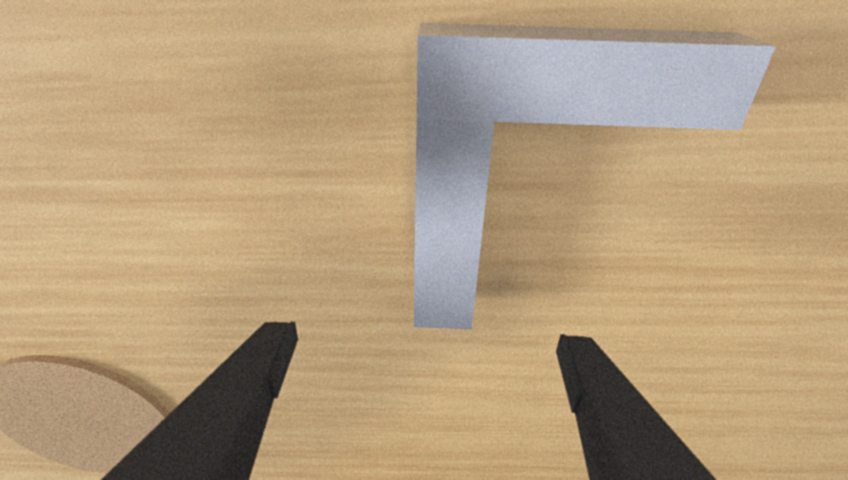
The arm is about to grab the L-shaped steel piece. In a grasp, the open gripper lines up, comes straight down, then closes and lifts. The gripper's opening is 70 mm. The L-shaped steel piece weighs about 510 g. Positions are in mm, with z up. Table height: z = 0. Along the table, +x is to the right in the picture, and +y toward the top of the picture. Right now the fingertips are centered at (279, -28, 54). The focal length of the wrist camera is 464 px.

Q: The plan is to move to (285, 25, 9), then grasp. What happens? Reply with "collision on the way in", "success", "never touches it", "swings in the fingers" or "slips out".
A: collision on the way in

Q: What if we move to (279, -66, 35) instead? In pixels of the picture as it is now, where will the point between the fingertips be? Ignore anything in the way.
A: (428, 373)

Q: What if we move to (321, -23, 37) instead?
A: (570, 283)
